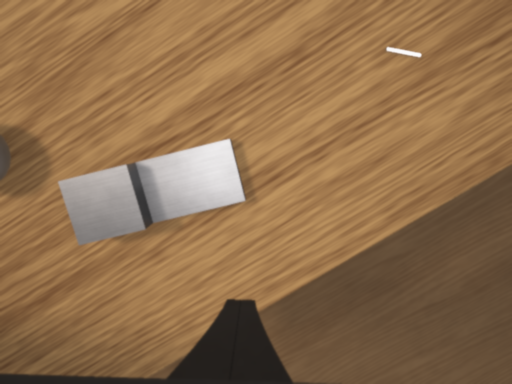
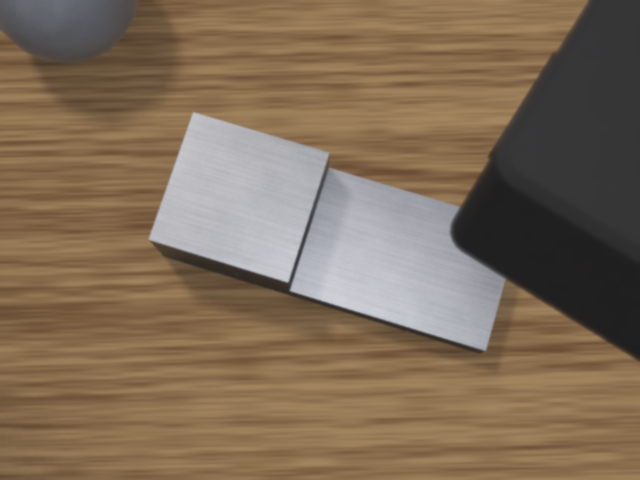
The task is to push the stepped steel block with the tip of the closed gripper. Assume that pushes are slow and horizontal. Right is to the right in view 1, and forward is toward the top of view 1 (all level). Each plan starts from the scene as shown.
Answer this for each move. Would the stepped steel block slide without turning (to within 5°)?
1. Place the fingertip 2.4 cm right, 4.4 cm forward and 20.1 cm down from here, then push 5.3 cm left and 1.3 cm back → Yes.
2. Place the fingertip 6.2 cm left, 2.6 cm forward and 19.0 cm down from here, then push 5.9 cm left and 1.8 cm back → Yes.
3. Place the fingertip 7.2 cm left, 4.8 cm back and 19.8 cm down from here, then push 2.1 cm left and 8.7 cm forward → No.
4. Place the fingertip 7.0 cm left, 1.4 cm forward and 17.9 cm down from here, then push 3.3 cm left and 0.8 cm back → Yes.
